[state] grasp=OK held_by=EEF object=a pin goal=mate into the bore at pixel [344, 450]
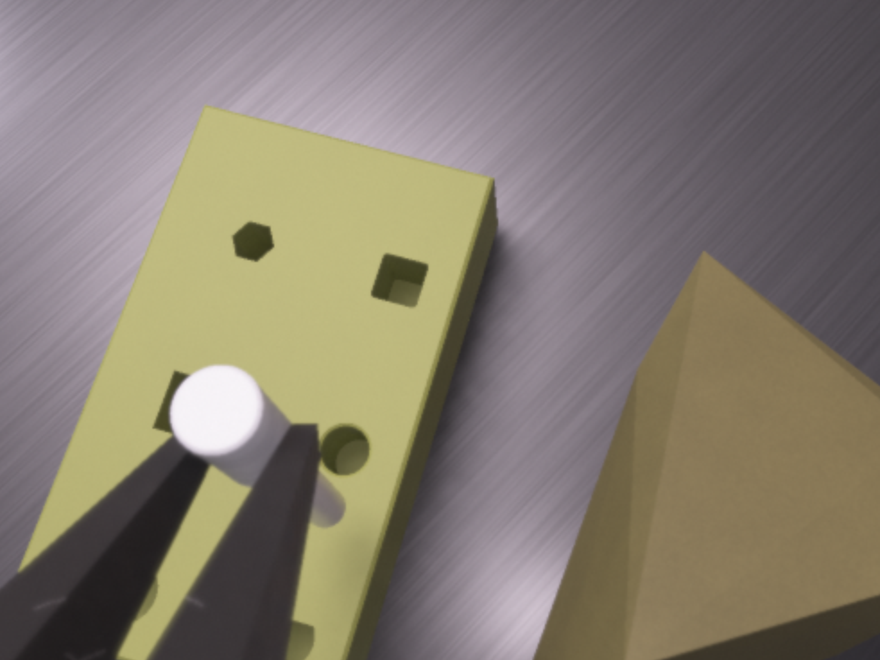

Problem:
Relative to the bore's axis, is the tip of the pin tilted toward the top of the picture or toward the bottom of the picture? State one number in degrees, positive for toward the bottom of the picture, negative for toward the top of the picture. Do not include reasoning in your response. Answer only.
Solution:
4
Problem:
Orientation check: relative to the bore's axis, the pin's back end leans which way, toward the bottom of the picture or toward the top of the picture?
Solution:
Up
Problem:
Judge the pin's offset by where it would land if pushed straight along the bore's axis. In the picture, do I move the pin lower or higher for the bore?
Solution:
Move it higher in the picture.
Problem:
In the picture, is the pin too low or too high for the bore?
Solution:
It's too low in the picture.
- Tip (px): (325,507)
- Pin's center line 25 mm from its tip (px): (294,479)
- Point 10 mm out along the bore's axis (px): (335,442)
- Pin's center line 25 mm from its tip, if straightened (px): (294,491)
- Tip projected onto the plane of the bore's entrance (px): (342,516)
